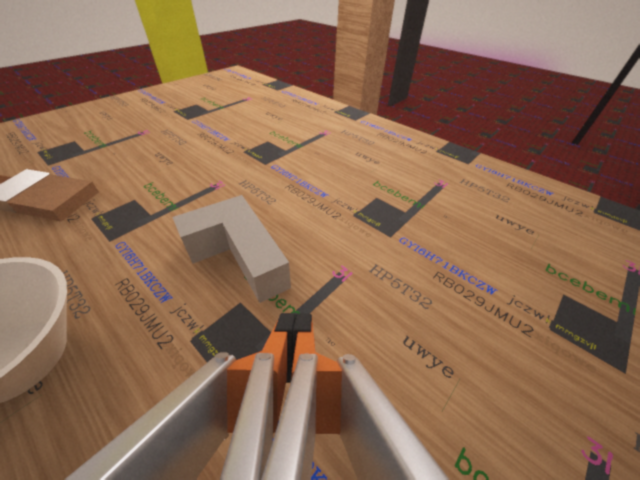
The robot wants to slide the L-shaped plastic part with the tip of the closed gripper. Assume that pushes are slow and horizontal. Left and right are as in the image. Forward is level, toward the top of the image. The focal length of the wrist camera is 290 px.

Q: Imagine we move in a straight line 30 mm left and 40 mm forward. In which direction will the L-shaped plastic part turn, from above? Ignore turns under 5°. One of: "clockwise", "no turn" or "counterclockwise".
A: no turn

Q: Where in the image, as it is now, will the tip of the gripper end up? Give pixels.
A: (251, 275)
